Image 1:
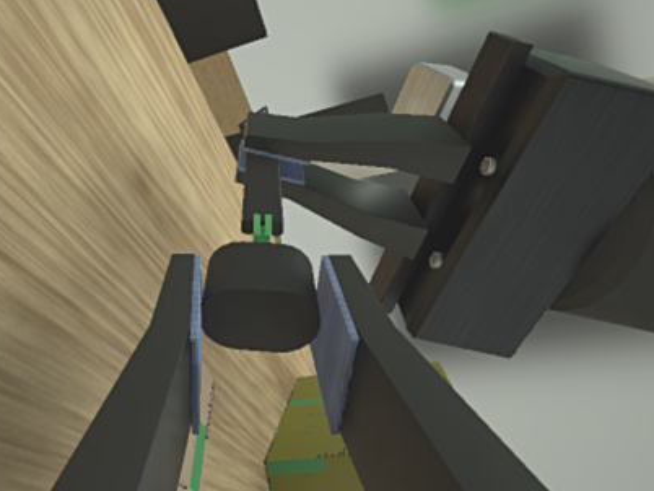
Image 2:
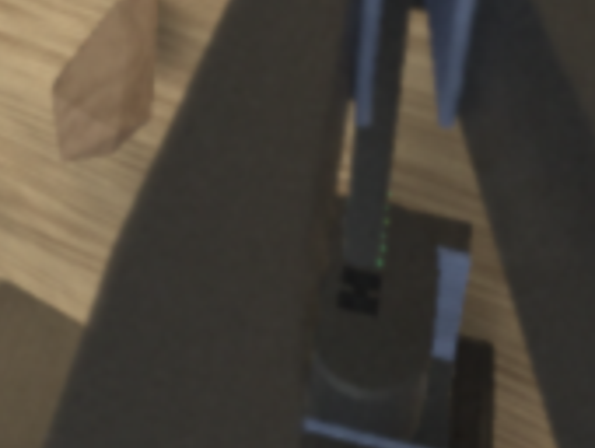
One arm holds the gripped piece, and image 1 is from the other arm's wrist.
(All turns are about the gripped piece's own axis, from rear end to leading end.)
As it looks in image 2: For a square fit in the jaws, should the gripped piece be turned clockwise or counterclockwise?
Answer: counterclockwise

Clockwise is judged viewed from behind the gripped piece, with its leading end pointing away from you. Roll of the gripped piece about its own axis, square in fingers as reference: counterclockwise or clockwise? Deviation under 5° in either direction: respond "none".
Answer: clockwise

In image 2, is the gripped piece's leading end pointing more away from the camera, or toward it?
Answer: away

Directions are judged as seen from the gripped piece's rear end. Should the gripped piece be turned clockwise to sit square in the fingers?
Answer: no
